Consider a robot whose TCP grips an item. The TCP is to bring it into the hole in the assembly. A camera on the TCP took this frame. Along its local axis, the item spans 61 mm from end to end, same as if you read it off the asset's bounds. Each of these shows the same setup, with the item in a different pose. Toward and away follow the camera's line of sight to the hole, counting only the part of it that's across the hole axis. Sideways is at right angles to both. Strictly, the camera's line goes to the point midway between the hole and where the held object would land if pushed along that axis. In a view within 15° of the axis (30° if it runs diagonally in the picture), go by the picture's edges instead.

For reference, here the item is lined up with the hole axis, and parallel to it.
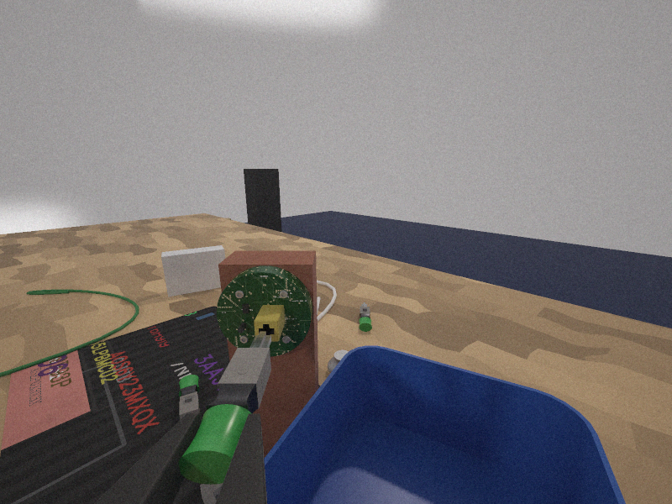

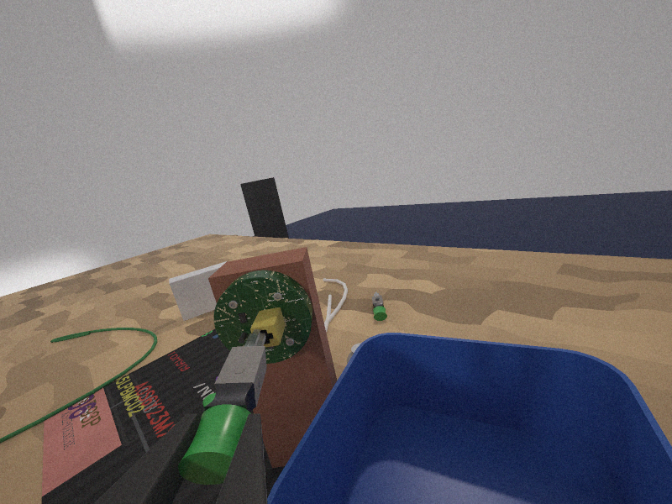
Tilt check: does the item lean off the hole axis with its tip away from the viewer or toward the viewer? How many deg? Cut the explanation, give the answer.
Toward, 0.1°

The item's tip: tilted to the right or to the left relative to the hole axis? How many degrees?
Left, 2.1°

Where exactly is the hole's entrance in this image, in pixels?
(265, 337)

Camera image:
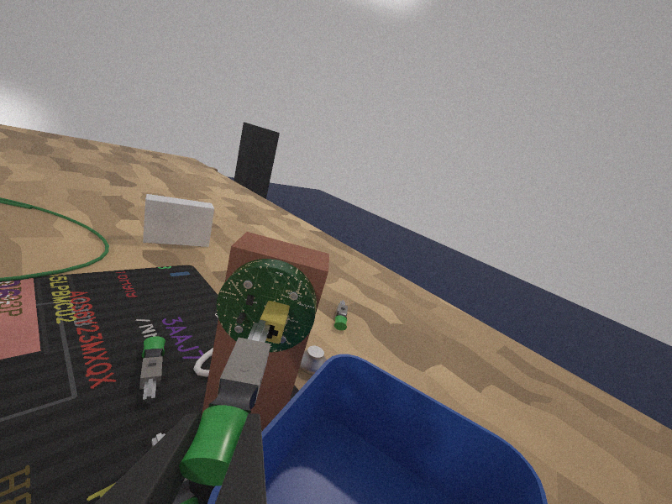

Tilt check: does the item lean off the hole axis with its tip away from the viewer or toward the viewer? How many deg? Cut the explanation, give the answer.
Toward, 3.5°

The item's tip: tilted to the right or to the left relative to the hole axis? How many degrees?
Left, 1.6°

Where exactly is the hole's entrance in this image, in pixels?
(270, 331)

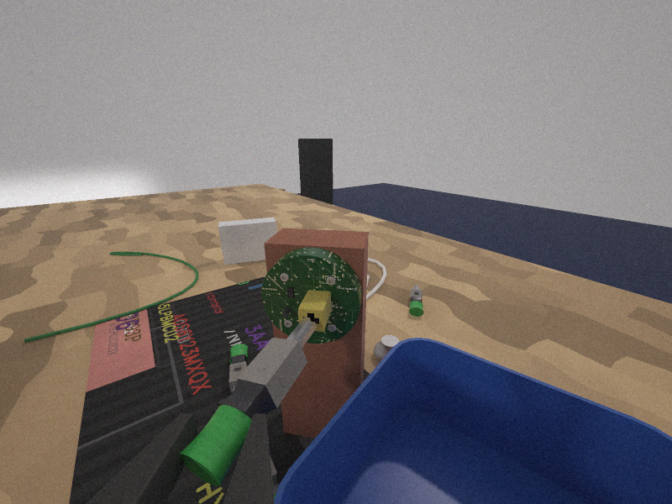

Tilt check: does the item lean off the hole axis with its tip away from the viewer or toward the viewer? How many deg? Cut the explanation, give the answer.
Toward, 13.1°

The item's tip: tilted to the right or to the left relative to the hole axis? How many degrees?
Right, 10.7°

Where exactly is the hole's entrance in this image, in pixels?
(310, 320)

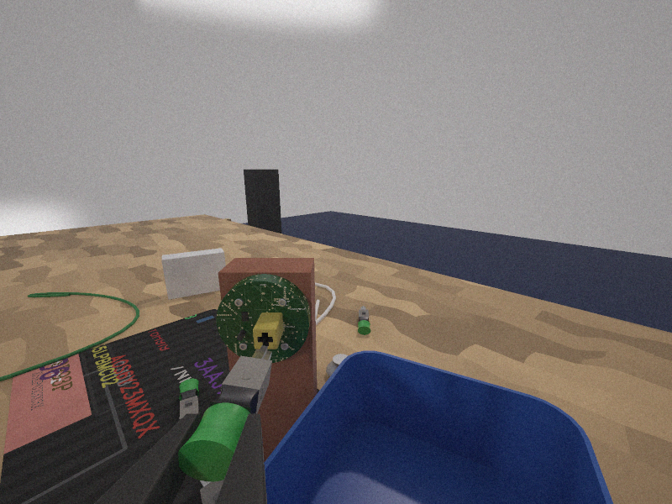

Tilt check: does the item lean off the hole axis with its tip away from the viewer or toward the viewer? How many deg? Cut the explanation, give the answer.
Away, 8.6°

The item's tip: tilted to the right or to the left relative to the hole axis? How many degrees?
Right, 3.3°

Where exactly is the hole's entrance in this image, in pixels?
(265, 339)

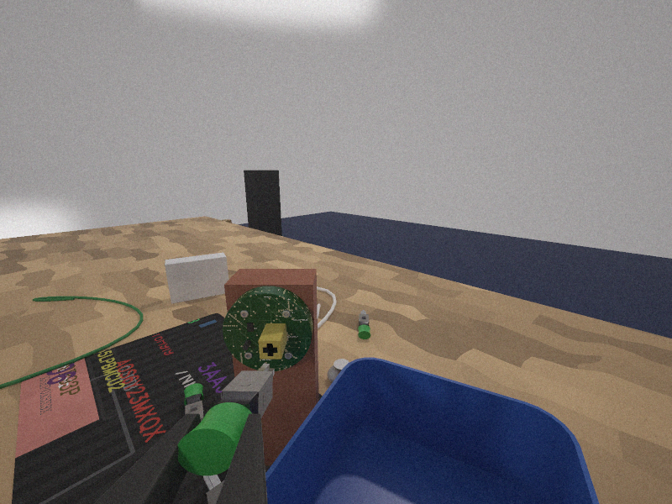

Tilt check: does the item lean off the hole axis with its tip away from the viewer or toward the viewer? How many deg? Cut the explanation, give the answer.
Away, 18.2°

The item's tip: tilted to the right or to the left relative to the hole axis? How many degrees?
Right, 7.7°

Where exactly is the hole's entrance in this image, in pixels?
(270, 350)

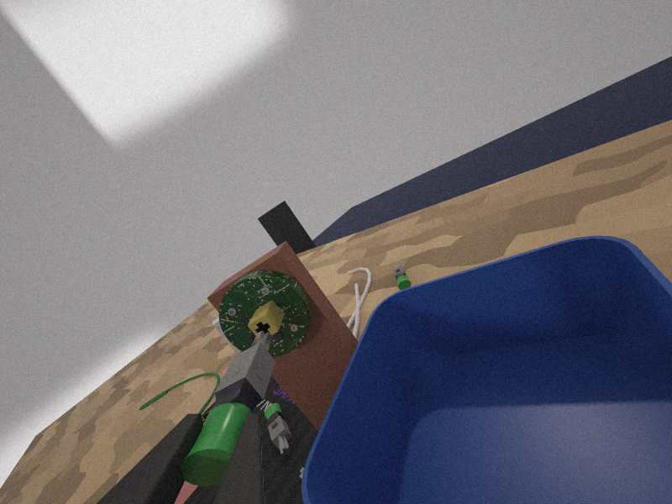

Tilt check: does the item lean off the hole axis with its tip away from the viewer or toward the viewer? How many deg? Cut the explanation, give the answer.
Toward, 0.4°

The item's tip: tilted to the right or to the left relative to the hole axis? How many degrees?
Right, 0.1°

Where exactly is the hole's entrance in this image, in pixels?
(262, 328)

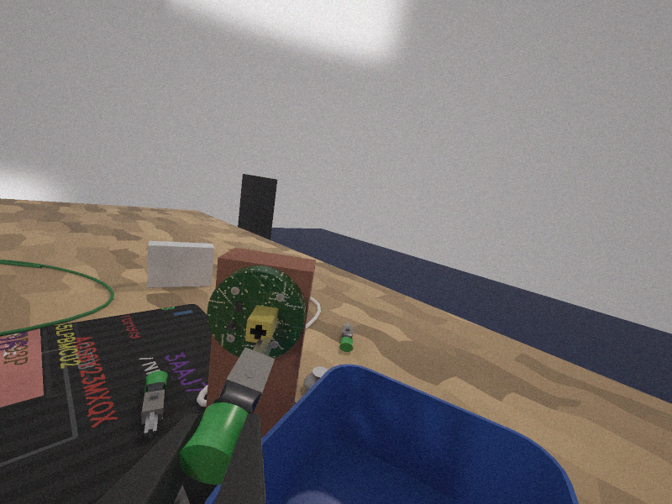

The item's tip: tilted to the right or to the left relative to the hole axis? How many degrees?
Right, 0.9°

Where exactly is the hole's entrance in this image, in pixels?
(258, 332)
